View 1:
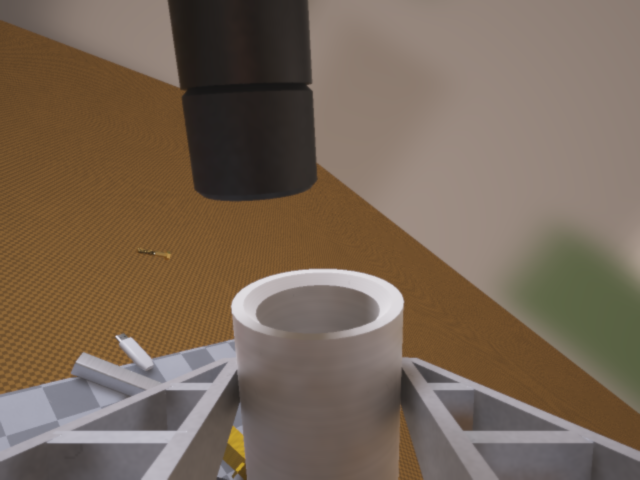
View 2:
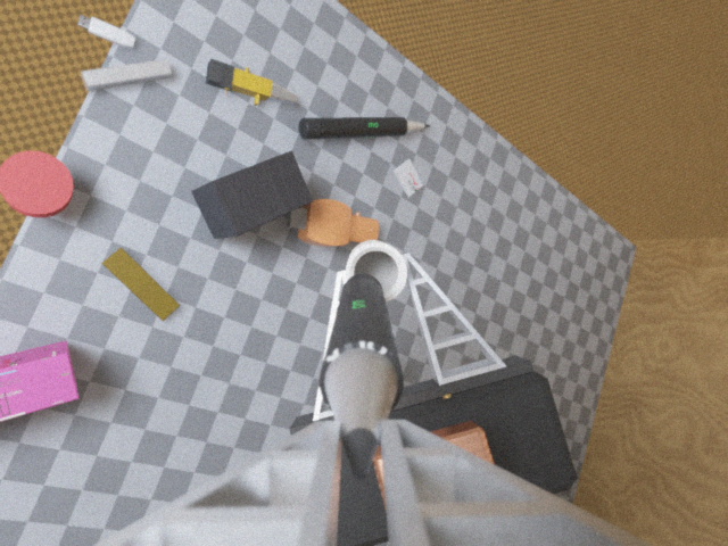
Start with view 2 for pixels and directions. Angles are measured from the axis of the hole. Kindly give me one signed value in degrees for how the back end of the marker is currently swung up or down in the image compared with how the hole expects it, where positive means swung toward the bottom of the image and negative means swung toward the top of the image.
+2°
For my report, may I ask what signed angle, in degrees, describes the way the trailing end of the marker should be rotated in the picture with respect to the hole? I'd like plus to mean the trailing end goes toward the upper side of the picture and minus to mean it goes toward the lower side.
+2°
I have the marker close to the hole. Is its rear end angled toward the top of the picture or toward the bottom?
Bottom
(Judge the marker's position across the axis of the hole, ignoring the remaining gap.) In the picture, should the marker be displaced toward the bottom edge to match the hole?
No
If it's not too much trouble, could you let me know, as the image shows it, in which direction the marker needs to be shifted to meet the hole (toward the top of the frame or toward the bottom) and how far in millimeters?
Toward the top of the frame, 7.2 mm
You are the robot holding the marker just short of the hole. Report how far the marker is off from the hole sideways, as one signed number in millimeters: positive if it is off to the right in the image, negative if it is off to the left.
-7.0 mm
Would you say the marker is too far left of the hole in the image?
Yes
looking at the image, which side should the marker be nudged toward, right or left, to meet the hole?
right
